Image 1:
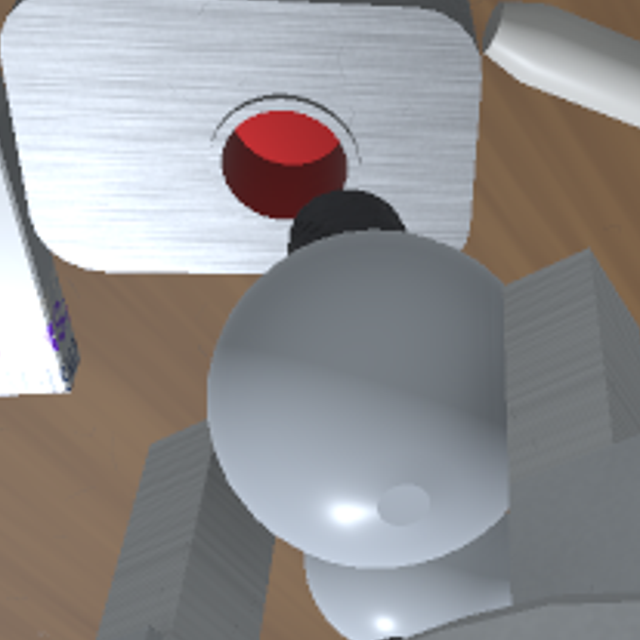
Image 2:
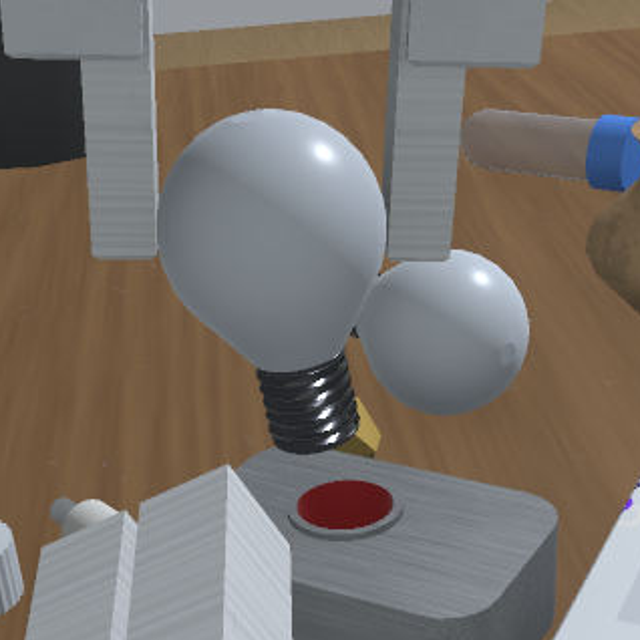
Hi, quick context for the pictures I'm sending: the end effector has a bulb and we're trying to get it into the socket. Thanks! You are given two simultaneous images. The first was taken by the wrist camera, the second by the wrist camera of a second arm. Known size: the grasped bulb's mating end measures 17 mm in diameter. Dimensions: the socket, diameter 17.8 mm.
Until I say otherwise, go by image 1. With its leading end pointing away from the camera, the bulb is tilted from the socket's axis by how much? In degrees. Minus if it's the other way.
5
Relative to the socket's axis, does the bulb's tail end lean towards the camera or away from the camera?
Towards
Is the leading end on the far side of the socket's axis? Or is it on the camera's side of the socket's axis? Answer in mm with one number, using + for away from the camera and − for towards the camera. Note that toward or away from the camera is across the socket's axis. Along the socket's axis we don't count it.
5
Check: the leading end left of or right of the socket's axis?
Right
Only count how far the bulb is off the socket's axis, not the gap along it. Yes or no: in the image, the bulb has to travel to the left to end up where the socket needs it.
Yes
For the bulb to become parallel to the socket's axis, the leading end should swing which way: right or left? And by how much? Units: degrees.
Right, 5°
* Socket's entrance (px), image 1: [285, 167]
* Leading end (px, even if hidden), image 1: [347, 240]
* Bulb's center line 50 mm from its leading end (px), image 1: [393, 455]
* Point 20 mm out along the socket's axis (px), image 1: [279, 242]
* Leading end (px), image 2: [316, 433]
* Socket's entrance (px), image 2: [345, 504]
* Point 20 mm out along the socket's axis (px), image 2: [338, 405]
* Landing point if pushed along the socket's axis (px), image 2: [319, 479]
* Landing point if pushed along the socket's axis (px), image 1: [347, 204]
